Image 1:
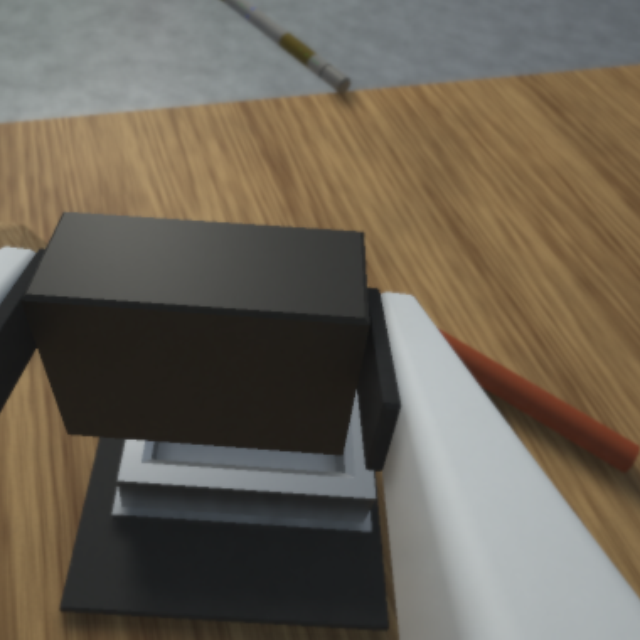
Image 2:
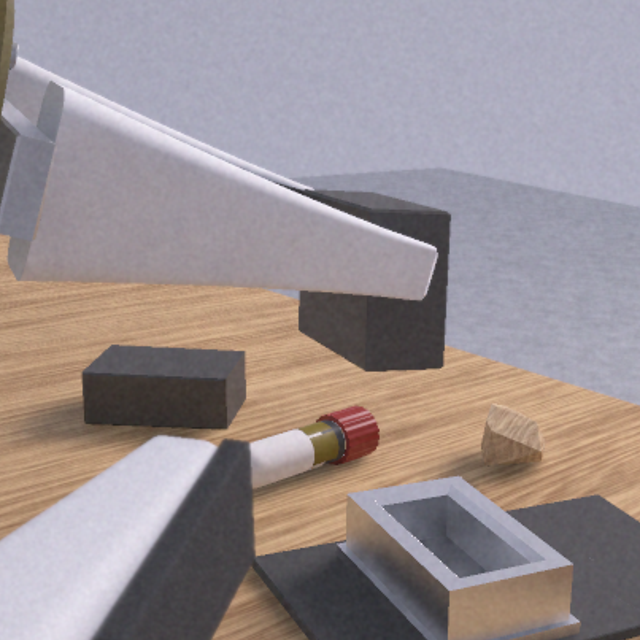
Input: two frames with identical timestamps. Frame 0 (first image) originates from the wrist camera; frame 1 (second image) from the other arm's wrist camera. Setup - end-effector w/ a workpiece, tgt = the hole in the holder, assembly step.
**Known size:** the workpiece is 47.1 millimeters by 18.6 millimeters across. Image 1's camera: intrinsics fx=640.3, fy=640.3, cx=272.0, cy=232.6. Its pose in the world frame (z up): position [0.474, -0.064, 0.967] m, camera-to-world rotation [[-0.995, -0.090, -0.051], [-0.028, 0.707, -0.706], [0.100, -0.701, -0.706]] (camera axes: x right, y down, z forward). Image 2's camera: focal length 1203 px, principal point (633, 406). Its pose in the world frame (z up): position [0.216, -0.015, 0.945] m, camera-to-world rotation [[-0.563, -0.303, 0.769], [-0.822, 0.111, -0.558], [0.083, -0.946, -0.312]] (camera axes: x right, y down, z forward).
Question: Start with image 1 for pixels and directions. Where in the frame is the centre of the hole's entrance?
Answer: (251, 425)

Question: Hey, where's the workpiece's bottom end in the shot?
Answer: (211, 400)

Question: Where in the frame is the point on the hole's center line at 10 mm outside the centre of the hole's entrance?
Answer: (254, 405)

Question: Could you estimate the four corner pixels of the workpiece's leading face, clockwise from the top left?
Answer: (99, 352), (337, 370), (338, 453), (73, 433)

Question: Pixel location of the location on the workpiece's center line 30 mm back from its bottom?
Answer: (205, 287)

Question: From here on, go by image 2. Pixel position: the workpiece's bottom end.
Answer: (367, 350)

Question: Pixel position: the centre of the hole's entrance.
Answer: (454, 527)

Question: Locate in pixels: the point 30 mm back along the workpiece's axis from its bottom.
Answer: (371, 224)

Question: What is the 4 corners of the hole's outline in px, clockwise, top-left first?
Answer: (380, 499), (447, 488), (535, 558), (462, 573)

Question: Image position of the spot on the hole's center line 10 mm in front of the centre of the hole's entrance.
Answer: (456, 490)

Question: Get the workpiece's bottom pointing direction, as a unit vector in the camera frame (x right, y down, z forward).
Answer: [-0.08, 0.97, 0.23]

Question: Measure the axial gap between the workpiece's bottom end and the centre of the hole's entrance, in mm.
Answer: 45.9 mm

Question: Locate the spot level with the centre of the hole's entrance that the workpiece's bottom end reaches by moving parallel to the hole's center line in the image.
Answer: (364, 526)

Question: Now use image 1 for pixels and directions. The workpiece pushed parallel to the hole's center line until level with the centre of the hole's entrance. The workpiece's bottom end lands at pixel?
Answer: (205, 502)

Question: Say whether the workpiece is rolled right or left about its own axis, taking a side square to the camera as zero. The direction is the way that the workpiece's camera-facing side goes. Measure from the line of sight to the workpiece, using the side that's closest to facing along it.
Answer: Left

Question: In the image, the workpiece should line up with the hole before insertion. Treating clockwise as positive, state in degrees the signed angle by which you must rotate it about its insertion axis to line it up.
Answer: -2°

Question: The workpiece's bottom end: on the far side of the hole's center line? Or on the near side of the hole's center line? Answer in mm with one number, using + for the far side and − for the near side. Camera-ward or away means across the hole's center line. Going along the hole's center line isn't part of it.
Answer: -20.5

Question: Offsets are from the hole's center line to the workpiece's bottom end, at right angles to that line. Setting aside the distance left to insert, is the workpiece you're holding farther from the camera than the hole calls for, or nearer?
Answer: Nearer

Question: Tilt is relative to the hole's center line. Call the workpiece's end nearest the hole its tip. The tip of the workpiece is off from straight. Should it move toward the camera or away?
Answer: away

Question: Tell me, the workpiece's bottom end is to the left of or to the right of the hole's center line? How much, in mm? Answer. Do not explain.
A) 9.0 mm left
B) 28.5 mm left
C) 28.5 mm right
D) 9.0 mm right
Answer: A

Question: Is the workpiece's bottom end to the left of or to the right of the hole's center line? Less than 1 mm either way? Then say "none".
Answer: Left

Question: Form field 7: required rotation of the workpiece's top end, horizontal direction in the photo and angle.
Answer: Right, 4°

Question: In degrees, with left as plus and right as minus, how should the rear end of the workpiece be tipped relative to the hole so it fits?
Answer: -4°

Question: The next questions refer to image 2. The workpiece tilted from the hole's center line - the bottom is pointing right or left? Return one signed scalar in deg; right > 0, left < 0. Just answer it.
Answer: -1
